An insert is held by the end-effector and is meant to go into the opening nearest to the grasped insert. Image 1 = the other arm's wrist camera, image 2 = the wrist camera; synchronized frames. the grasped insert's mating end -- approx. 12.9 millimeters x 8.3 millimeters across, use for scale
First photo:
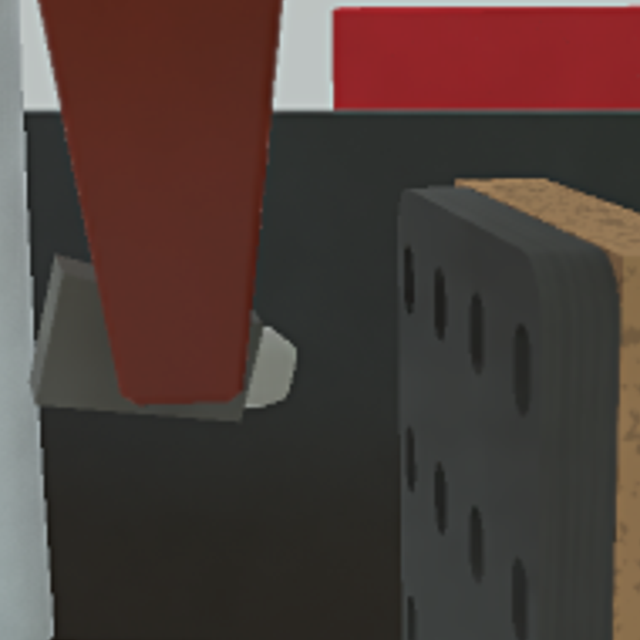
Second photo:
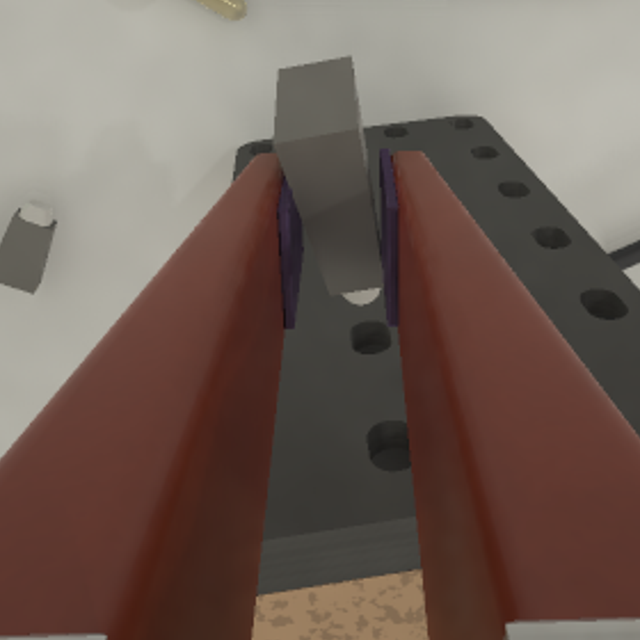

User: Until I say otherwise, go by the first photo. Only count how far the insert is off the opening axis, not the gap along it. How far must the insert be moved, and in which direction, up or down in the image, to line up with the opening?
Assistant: 4.6 mm up
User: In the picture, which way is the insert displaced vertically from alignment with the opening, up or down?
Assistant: Down
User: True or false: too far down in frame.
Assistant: True
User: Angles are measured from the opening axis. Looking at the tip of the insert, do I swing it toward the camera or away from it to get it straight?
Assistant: Toward
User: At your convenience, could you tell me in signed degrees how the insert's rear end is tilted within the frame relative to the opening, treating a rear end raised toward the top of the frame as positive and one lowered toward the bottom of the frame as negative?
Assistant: +13°
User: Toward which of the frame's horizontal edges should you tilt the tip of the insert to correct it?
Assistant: Toward the top edge
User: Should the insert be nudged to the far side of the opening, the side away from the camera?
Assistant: Yes
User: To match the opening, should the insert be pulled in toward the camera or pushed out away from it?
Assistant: Pushed out
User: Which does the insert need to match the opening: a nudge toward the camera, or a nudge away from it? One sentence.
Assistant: It needs a nudge away from the camera.
